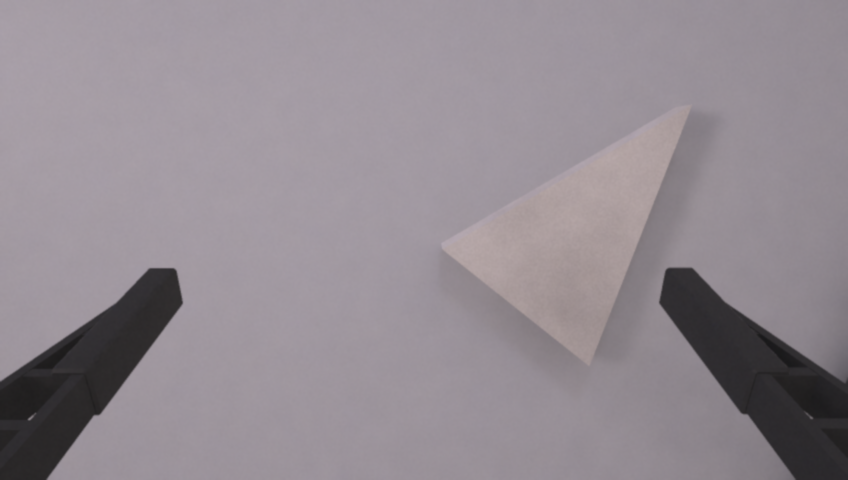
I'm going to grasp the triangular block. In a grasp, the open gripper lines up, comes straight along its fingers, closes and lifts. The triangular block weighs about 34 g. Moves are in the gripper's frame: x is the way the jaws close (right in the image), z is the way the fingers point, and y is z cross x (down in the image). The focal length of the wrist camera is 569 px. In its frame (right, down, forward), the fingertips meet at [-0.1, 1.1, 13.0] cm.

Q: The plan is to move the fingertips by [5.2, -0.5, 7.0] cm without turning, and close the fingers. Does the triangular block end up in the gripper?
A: No.

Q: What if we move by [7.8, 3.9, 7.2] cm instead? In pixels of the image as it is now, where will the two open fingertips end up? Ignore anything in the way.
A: [481, 284] and [776, 284]

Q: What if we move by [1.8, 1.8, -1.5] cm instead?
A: [251, 392] and [757, 391]
